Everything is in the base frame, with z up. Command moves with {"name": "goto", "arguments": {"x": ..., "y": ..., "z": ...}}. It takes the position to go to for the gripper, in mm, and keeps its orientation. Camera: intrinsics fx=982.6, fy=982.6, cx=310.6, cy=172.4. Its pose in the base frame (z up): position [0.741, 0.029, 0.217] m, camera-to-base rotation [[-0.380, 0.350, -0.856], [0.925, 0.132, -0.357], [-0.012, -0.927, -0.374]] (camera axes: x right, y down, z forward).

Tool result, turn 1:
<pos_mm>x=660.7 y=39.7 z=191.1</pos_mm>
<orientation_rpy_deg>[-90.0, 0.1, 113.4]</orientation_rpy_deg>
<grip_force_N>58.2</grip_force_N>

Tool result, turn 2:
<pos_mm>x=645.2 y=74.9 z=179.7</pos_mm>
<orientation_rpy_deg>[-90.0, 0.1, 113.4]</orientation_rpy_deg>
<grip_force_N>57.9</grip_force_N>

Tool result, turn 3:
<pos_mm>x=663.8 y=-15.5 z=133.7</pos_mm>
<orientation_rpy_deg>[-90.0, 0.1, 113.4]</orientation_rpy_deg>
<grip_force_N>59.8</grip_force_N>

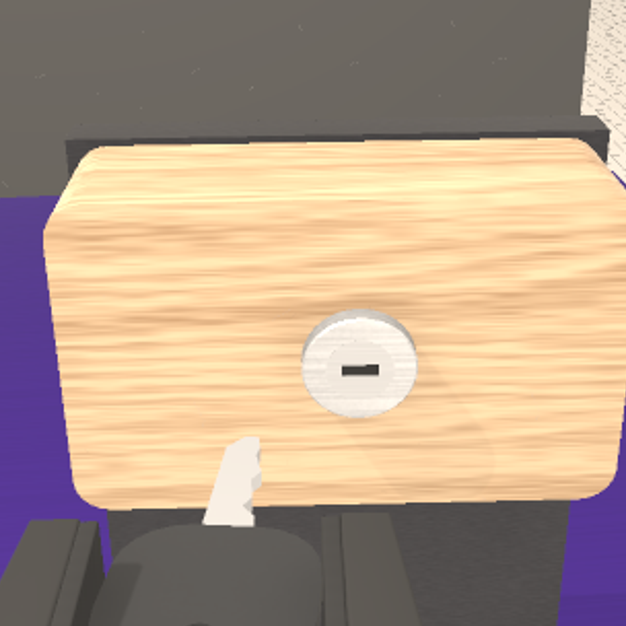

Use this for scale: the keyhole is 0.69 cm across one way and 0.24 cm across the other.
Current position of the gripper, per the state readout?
x=663.8 y=-15.5 z=133.7
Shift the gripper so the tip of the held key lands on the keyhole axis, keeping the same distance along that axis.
{"name": "goto", "arguments": {"x": 656.6, "y": 1.1, "z": 122.3}}
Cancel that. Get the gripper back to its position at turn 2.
{"name": "goto", "arguments": {"x": 645.2, "y": 74.9, "z": 179.7}}
